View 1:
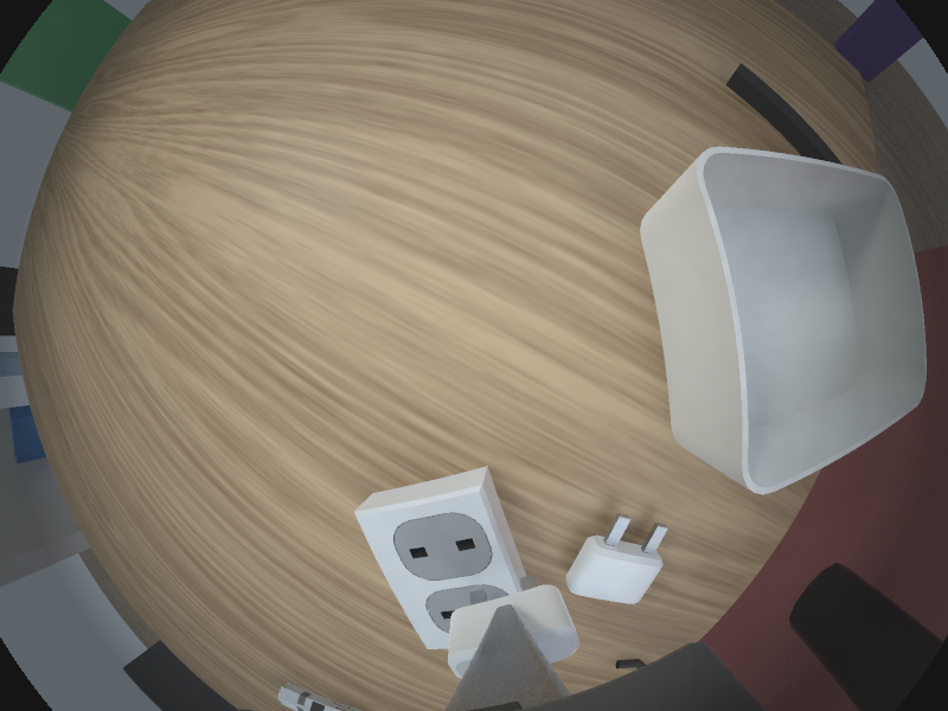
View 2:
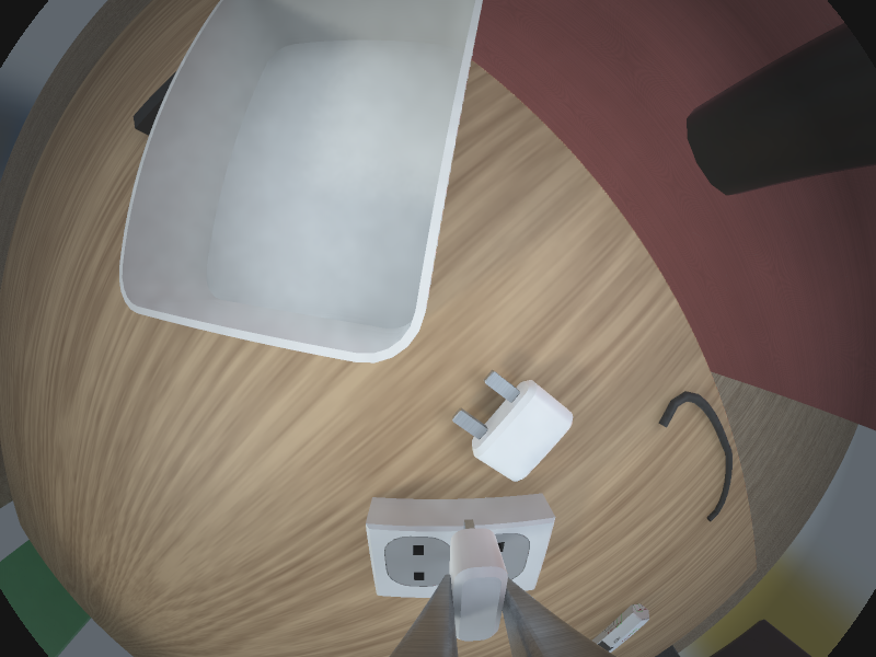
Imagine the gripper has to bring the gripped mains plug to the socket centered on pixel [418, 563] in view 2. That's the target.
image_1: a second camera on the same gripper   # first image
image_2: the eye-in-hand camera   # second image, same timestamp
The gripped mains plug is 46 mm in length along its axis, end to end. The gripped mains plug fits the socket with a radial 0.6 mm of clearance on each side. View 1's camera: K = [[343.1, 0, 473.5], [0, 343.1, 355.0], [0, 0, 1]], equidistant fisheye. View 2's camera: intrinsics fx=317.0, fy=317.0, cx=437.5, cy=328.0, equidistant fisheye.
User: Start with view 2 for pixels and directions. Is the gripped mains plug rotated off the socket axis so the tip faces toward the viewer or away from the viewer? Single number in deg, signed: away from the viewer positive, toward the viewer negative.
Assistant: 8.6
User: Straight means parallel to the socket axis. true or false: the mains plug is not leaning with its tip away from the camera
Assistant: false
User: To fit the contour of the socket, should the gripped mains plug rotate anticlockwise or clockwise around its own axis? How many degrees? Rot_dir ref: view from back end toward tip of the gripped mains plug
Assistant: 0.0°
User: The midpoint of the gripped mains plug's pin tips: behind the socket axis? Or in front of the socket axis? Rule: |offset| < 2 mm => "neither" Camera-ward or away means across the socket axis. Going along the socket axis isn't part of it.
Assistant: in front
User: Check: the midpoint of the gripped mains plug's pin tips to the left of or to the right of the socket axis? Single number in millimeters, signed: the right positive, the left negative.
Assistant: 24
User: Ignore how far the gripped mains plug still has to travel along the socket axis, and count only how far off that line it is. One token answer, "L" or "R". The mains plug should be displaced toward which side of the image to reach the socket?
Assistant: L
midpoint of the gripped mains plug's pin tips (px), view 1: (503, 586)
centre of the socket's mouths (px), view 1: (441, 549)
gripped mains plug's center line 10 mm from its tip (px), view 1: (505, 599)
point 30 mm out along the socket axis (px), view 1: (424, 591)
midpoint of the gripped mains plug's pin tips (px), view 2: (467, 542)
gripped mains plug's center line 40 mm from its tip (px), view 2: (477, 602)
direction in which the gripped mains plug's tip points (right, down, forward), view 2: [-0.01, 0.04, 1.00]
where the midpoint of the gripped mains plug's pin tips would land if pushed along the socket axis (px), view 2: (466, 536)
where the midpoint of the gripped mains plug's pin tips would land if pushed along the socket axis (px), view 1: (503, 579)
